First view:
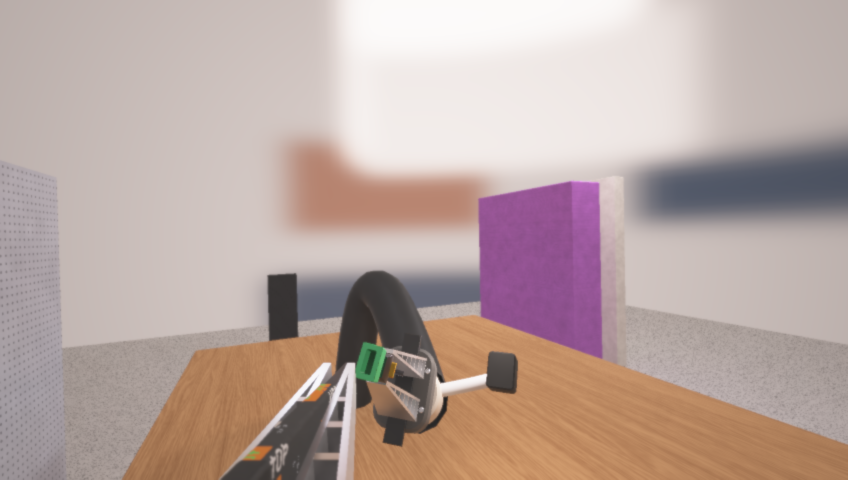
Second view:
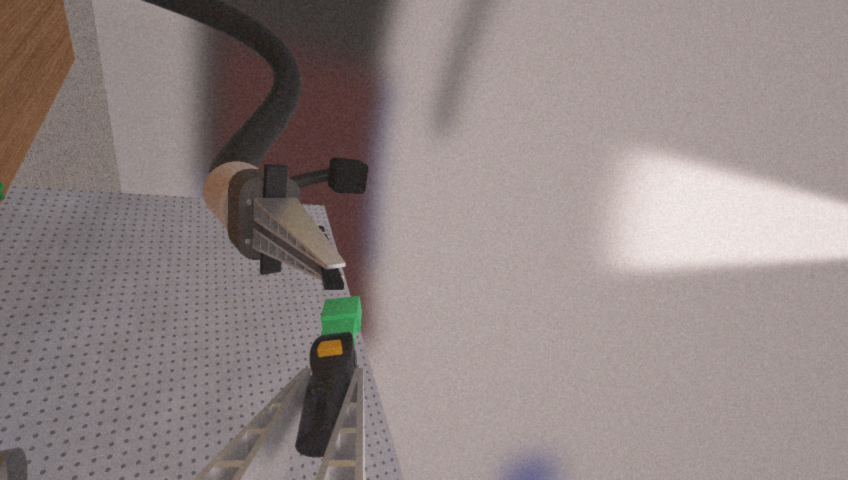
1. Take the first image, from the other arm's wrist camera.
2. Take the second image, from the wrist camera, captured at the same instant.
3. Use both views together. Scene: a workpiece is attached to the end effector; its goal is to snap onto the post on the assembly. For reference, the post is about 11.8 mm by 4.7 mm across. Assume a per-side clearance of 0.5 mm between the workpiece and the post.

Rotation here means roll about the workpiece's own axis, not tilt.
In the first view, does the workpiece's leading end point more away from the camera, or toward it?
toward
